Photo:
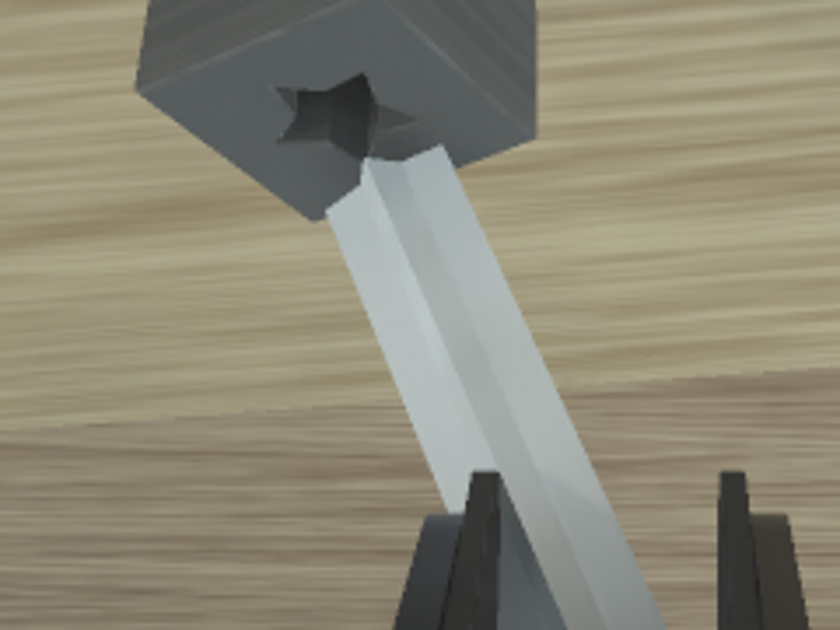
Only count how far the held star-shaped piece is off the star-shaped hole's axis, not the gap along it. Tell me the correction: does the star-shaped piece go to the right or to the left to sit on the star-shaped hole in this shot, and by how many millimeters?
To the left, 4.6 millimeters

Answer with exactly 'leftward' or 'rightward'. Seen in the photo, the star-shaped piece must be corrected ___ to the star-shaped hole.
leftward

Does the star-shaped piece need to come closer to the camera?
Yes.

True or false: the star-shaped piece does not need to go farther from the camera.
True

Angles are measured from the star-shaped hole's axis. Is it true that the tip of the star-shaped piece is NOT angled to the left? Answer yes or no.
no

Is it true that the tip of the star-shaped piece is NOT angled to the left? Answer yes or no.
no
